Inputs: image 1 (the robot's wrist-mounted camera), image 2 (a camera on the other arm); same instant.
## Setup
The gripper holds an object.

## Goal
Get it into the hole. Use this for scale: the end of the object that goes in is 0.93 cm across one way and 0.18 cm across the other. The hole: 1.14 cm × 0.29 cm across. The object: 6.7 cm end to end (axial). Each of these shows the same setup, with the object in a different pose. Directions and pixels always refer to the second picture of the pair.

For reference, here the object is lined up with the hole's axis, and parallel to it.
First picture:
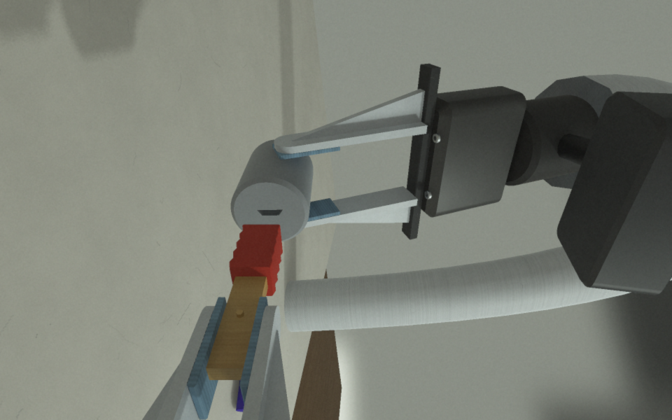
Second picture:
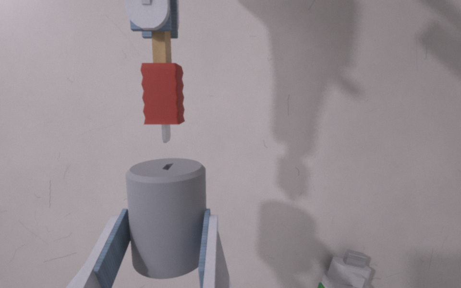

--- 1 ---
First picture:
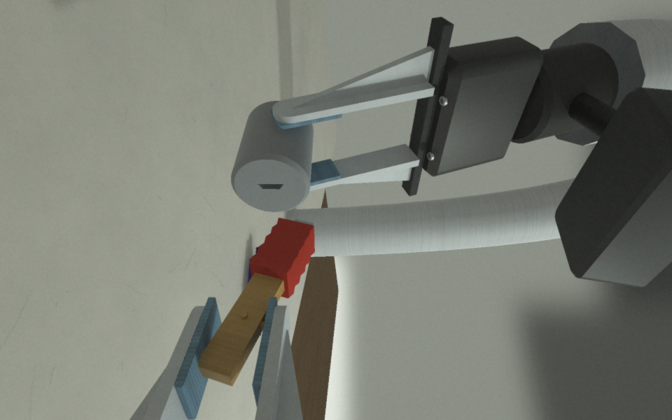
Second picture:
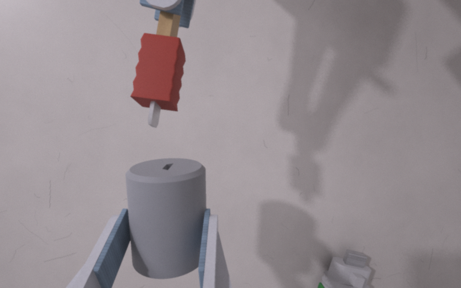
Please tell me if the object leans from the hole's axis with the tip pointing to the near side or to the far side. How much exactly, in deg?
15° to the near side
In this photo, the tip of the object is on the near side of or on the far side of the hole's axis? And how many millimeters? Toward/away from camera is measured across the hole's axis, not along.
14.9 mm to the near side
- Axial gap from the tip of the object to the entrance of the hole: 20.2 mm

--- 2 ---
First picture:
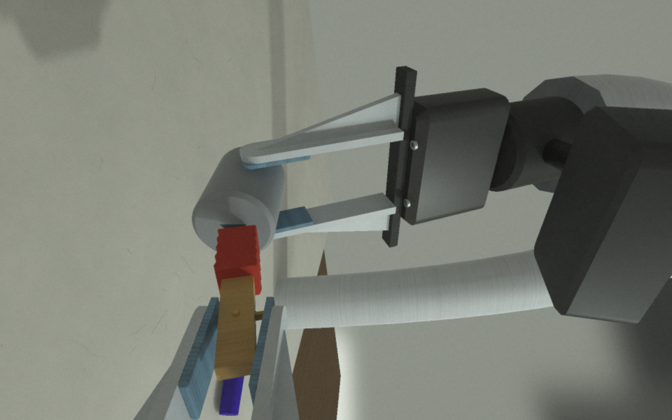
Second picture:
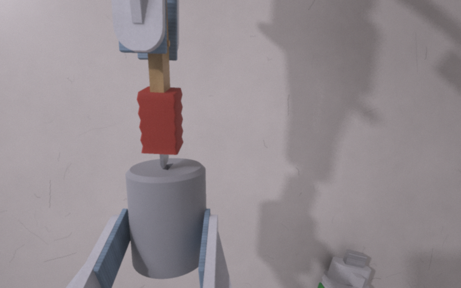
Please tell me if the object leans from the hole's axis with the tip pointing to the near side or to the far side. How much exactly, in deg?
12° to the far side
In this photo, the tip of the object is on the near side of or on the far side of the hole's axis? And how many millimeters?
2.5 mm to the near side
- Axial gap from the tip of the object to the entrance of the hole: 1.6 mm

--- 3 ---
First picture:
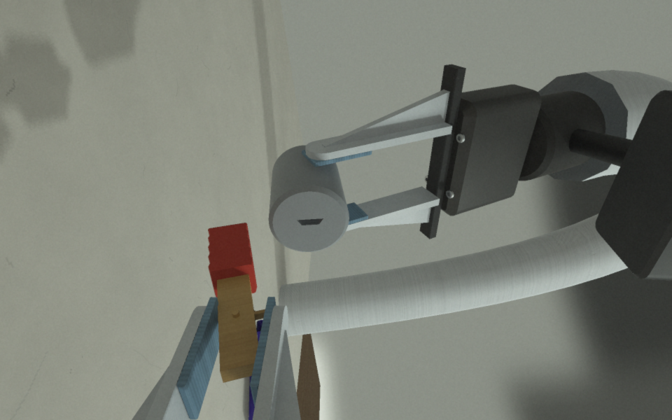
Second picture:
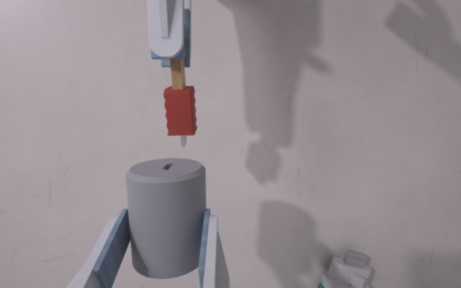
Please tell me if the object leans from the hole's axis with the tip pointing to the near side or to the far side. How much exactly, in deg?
10° to the far side
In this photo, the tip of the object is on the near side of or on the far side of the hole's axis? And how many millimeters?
32.3 mm to the far side
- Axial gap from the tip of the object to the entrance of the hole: 3.3 mm
